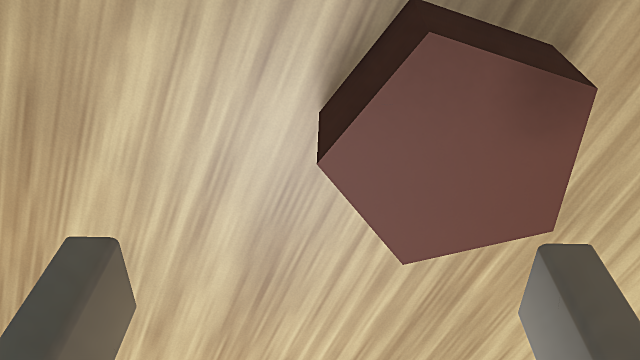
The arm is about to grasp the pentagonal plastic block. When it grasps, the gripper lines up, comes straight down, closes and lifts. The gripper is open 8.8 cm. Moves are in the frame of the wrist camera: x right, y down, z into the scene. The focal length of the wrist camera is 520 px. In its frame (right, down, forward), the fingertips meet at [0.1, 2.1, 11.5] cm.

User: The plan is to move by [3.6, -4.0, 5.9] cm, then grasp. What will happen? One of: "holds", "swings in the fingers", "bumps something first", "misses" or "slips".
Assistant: holds

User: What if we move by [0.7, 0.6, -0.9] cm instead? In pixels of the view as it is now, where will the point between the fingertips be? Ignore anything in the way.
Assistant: [359, 312]

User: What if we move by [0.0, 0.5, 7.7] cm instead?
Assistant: [323, 251]

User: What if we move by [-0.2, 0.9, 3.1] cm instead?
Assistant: [318, 289]

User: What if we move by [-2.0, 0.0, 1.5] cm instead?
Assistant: [245, 265]
